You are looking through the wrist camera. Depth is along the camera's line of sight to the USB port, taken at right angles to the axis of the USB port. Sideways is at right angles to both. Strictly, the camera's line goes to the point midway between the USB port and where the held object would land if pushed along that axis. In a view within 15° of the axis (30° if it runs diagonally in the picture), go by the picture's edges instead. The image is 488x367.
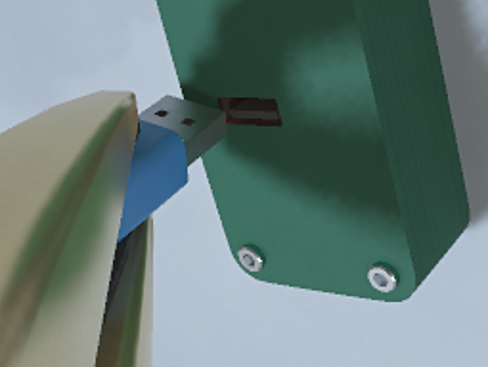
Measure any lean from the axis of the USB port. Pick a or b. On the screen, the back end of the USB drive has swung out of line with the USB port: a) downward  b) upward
a

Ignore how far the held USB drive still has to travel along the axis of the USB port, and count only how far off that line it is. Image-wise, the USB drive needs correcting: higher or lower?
Lower

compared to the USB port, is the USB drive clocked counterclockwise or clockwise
clockwise

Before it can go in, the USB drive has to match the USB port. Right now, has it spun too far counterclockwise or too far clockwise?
clockwise

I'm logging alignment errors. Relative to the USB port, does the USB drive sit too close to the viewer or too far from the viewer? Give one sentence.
It sits too far from the viewer.

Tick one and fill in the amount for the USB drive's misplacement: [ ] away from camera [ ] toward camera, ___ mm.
Away from camera, 8.5 mm
